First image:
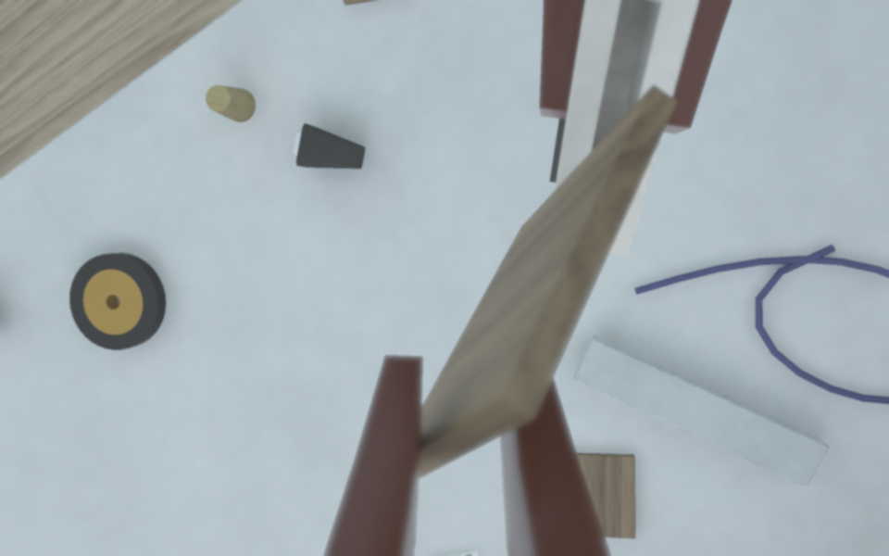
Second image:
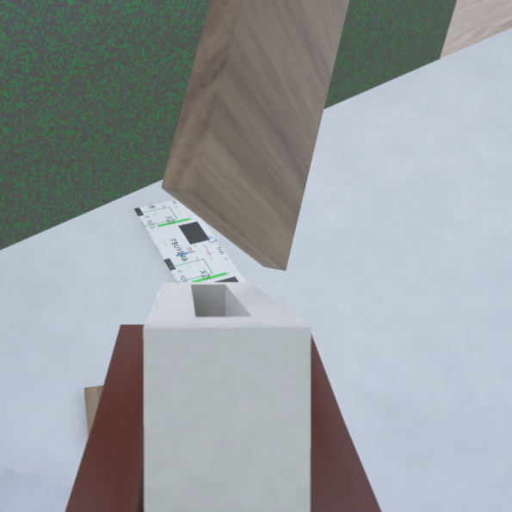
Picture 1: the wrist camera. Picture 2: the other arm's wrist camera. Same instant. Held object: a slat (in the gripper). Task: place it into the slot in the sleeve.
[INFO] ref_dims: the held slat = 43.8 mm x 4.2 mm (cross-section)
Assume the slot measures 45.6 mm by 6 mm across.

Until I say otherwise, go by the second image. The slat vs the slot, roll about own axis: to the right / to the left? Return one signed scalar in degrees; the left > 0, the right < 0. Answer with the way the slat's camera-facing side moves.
24
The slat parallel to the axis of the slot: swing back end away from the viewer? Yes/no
no
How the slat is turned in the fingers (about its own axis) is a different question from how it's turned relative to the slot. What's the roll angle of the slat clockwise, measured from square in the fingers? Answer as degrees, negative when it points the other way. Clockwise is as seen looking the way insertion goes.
20
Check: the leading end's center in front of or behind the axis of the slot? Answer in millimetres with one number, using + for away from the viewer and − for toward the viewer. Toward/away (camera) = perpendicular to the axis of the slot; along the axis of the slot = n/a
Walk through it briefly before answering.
The second image: leading end at (235, 238), slot at (214, 296)
The first image: leading end at (587, 172), slot at (613, 130)
Let g be the gap along the axis, d the offset away from the second image's camera, and s the offset to the right in the second image
s ≈ 3.0 mm
In the second image it looks 8.4 mm out along the axis: 1.0 g + 0.09 d = 8.4
In the first image it looks 7.0 mm out along the axis: 0.54 g + 0.83 d - 0.15 s = 7.0
Solving: g = 8.1 mm, d = 3.7 mm
So: 3.7
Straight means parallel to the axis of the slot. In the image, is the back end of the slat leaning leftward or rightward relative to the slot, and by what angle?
Rightward, 14°
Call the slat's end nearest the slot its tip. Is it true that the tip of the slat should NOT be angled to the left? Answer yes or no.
yes
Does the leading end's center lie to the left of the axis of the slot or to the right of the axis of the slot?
right
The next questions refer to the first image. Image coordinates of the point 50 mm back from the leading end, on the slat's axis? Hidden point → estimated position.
(458, 424)
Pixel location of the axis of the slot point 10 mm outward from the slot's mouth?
(610, 164)
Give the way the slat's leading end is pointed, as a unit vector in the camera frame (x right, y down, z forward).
[0.44, -0.73, 0.52]
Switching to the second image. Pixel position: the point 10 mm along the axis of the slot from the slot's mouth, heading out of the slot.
(213, 224)
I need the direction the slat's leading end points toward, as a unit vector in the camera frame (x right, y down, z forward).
[-0.25, 0.96, -0.13]
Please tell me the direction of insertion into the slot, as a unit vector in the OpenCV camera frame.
[0.00, 1.00, 0.04]
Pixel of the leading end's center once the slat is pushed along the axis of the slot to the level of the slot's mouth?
(235, 294)
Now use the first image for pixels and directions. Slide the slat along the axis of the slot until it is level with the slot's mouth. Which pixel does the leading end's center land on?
(590, 145)
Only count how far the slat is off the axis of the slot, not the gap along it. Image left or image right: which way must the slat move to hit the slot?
Image right
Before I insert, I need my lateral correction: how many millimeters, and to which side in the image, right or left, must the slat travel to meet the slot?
3.6 mm, right
